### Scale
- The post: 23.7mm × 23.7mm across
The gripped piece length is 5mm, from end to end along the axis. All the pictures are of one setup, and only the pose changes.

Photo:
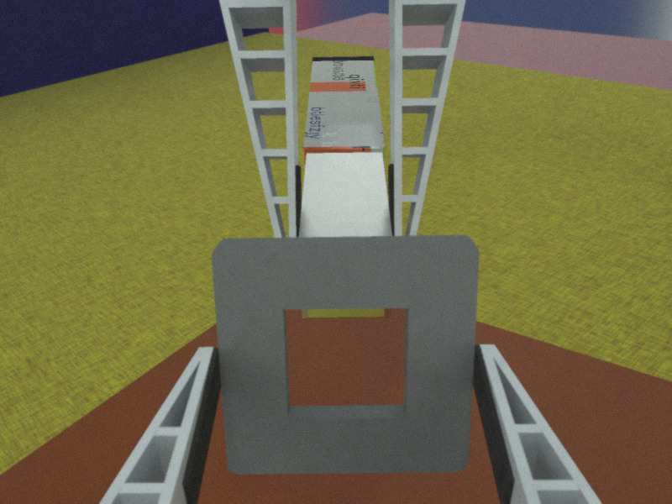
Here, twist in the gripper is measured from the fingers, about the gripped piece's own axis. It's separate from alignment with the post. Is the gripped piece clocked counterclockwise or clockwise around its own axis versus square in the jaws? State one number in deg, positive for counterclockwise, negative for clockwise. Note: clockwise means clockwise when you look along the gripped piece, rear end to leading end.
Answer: 0

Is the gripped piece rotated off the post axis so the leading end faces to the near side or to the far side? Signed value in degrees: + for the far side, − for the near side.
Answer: +16

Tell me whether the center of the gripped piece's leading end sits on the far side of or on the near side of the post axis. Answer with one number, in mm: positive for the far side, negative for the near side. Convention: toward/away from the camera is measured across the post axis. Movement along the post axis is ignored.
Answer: -8.7

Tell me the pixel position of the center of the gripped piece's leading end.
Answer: [346, 353]

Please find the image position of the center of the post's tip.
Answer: [346, 286]

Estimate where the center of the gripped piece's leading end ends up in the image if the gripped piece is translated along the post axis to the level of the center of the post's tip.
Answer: [345, 258]

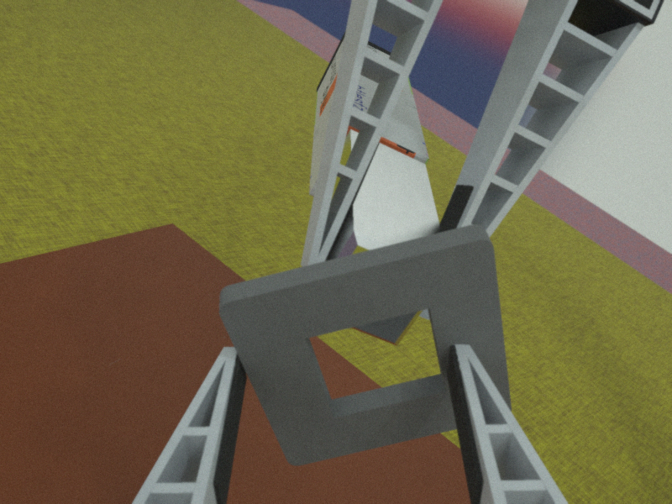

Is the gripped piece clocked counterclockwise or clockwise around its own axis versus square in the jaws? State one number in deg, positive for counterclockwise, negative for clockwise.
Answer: +12

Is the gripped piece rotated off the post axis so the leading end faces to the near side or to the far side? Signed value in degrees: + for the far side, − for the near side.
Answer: -4

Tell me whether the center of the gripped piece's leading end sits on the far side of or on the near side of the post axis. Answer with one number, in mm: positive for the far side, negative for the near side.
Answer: +3.3

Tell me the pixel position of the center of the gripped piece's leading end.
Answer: [375, 348]

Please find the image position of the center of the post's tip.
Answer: [377, 296]

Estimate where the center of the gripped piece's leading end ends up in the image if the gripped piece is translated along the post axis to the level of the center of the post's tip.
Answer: [372, 308]

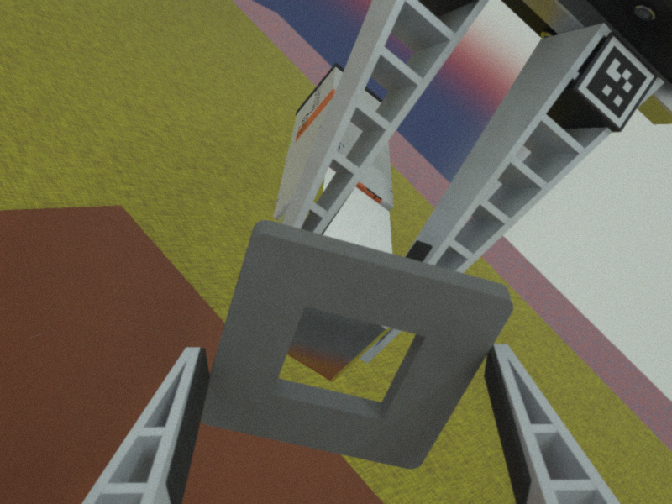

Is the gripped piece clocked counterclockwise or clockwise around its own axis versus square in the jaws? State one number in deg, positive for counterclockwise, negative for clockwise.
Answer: -19

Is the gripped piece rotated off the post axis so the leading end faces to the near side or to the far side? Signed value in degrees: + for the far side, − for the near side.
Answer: -1

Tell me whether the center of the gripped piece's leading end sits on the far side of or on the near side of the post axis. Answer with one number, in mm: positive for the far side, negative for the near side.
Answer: -6.7

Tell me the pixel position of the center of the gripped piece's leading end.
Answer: [346, 349]

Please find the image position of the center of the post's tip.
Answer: [323, 333]

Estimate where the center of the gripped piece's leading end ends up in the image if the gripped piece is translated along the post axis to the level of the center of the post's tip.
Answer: [347, 311]

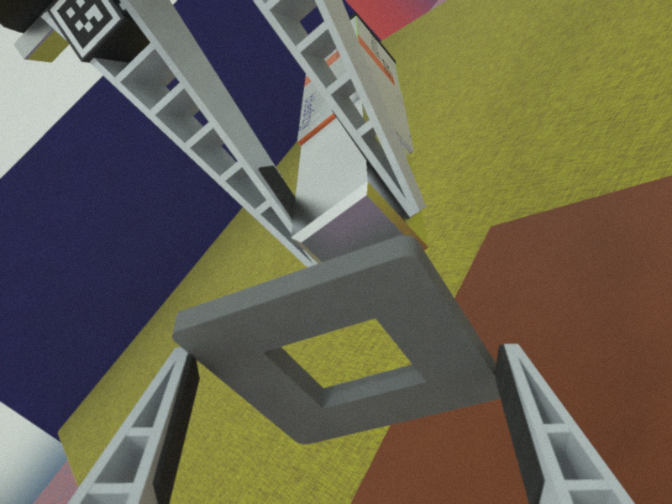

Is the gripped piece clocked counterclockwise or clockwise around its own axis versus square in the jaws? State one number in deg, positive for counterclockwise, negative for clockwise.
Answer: +27

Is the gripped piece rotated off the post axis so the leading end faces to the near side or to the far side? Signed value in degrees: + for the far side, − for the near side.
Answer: -14

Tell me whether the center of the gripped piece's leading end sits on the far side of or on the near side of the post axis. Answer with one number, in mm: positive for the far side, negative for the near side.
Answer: +4.2

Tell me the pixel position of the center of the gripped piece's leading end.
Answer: [346, 346]

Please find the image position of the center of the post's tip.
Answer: [360, 246]

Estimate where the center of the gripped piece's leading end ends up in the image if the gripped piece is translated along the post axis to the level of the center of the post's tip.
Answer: [345, 261]

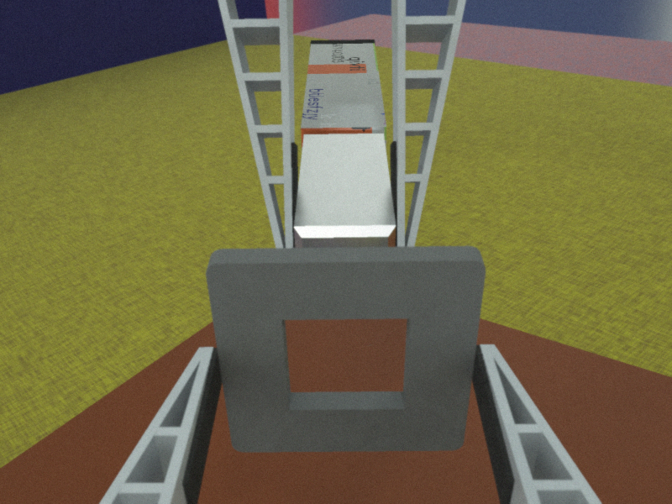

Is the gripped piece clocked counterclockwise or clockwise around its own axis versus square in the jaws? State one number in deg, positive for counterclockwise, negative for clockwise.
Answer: 0

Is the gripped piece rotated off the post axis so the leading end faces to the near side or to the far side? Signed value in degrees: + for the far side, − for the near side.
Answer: 0

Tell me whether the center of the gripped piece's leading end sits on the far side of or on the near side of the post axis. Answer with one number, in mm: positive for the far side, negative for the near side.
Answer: 0.0

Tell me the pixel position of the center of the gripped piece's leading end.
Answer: [346, 349]

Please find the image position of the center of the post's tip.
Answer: [345, 272]

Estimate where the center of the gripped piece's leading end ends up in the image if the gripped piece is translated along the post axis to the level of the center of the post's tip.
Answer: [345, 272]

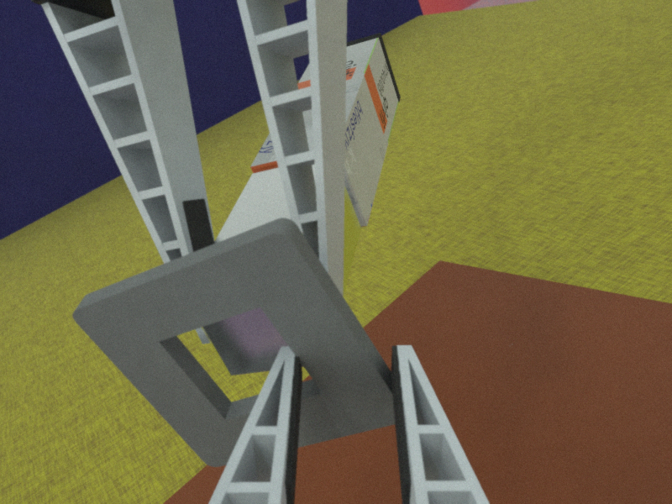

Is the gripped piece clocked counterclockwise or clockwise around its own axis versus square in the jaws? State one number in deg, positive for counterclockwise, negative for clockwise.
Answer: +27

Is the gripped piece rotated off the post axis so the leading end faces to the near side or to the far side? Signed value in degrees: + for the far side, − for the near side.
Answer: +2

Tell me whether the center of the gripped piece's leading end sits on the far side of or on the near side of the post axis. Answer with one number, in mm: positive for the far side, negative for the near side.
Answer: -0.2

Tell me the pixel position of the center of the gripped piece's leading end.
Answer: [247, 350]

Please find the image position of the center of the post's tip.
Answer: [253, 337]

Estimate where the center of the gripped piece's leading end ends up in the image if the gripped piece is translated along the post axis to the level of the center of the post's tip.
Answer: [253, 336]

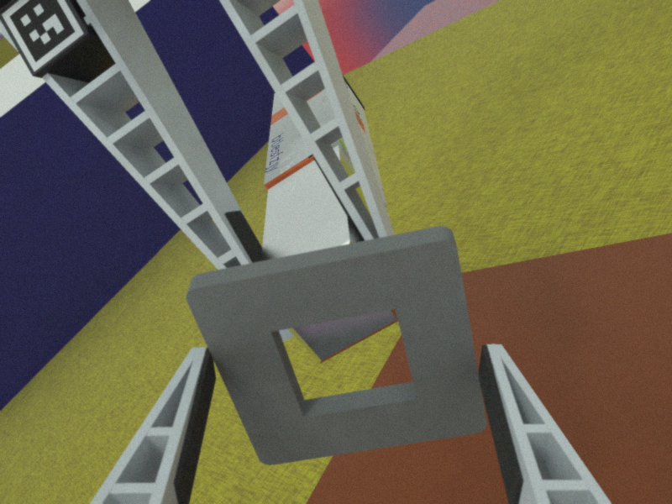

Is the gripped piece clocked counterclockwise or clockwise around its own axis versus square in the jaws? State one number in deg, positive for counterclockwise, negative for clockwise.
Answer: +12

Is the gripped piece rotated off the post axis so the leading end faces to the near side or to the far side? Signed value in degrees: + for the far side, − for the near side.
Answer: -3

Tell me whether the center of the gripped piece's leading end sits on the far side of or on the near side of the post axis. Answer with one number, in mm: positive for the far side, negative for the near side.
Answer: +3.0

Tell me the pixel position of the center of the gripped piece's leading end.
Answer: [346, 349]

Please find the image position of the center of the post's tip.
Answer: [334, 310]

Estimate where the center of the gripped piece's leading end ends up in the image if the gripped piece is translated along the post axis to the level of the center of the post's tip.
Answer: [343, 320]

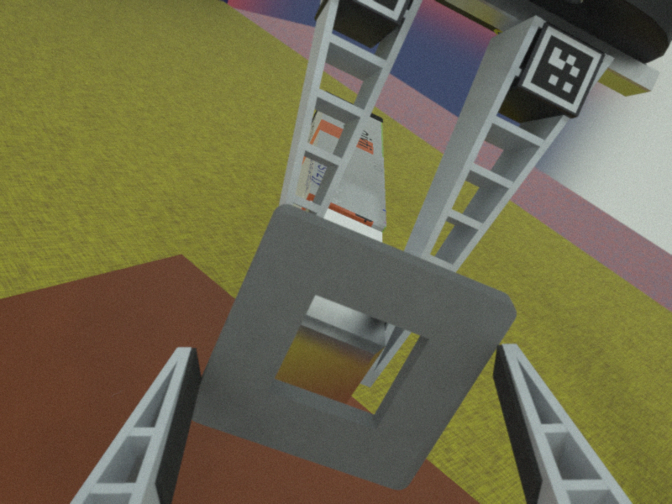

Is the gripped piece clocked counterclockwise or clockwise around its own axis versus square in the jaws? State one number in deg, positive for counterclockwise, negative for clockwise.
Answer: -25

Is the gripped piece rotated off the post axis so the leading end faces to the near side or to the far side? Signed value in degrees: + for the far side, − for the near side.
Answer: +8

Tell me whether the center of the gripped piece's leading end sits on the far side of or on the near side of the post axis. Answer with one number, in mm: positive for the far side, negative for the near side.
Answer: -17.6

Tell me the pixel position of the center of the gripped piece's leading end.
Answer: [346, 351]

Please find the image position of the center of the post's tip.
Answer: [317, 367]

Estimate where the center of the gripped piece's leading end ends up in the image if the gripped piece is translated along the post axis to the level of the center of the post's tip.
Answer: [348, 310]
